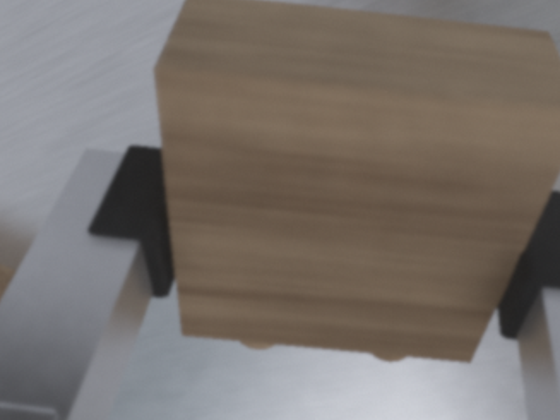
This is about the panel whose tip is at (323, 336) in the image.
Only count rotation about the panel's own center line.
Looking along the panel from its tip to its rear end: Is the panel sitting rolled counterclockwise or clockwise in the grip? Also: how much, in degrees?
3° clockwise

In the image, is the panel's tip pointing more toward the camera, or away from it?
away
